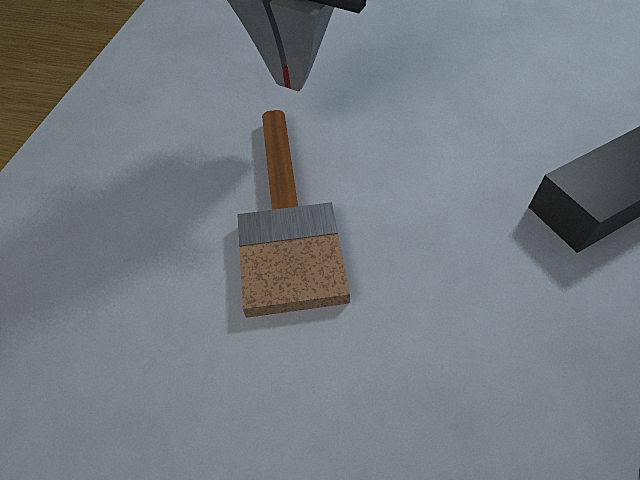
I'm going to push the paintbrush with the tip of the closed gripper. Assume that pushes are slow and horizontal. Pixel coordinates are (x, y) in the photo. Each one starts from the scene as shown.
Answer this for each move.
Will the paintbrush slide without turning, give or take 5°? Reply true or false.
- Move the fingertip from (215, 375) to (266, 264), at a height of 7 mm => true
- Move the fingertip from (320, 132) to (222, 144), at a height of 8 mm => false
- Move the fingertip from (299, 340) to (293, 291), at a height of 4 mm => true
